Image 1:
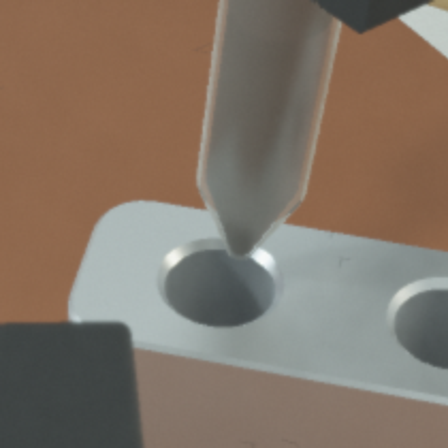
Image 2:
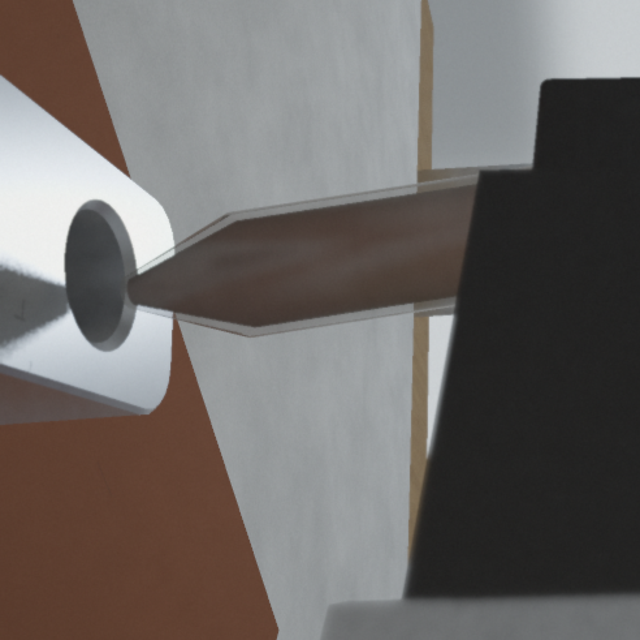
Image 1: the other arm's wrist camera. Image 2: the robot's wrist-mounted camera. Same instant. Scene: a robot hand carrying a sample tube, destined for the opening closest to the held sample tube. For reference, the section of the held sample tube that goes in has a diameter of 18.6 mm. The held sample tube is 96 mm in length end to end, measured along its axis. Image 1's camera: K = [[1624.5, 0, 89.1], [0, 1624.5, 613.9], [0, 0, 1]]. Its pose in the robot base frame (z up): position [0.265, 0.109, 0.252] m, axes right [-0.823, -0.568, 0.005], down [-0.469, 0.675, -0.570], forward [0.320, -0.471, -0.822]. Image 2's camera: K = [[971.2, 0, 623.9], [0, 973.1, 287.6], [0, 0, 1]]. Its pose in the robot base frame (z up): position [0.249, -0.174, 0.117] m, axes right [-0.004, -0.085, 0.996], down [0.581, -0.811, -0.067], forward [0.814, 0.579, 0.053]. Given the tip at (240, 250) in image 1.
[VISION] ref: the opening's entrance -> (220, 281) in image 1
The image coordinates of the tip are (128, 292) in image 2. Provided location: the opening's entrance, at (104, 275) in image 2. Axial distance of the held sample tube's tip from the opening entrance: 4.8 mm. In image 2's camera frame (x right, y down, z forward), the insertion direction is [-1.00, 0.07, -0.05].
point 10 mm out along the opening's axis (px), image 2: (172, 271)
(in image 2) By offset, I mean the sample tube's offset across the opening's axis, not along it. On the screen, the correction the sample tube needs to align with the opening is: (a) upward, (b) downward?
(a) upward
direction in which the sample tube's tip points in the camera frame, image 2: [-0.99, 0.15, -0.02]
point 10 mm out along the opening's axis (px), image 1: (224, 239)
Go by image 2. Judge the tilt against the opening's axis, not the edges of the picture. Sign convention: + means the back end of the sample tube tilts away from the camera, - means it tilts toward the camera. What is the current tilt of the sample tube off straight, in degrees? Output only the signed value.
-2
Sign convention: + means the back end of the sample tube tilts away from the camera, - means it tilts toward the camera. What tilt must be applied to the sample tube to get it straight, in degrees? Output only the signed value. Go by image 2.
+2
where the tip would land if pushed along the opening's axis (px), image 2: (94, 294)
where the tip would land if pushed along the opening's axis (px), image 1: (237, 270)
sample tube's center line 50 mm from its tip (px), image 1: (278, 20)
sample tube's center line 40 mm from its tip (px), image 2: (400, 250)
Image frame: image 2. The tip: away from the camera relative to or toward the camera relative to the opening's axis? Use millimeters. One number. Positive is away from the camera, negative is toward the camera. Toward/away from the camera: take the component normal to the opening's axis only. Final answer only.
-3.4
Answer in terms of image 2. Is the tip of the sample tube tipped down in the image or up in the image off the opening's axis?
down
